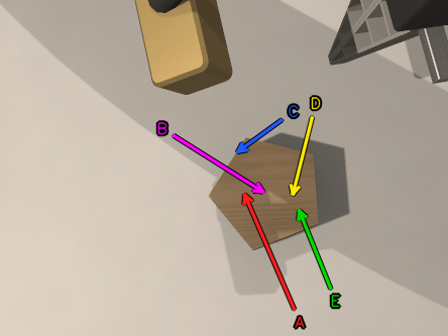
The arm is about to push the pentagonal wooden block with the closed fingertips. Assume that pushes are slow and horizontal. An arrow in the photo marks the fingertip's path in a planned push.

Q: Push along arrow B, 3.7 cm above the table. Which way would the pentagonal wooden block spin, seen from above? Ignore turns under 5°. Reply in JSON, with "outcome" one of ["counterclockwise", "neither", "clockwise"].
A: {"outcome": "neither"}
